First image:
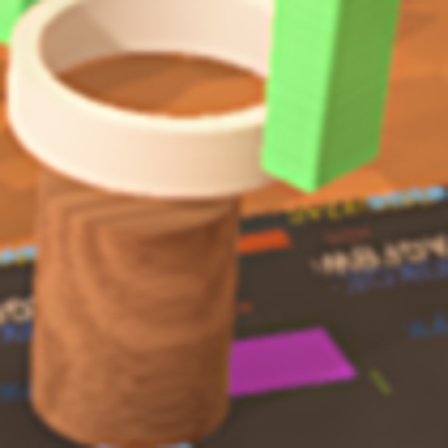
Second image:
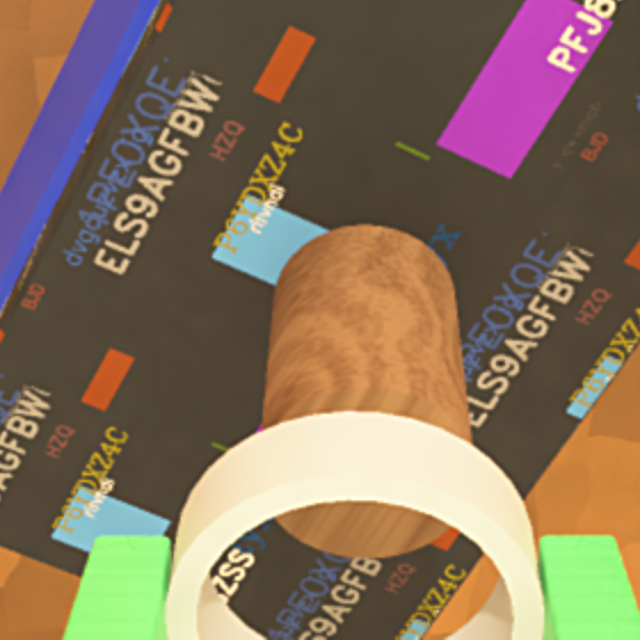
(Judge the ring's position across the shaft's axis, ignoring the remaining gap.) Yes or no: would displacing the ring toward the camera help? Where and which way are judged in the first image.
Yes
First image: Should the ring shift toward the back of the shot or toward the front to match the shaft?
Toward the front
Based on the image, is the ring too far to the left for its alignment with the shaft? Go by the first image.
No
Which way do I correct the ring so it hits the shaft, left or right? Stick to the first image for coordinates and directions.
left
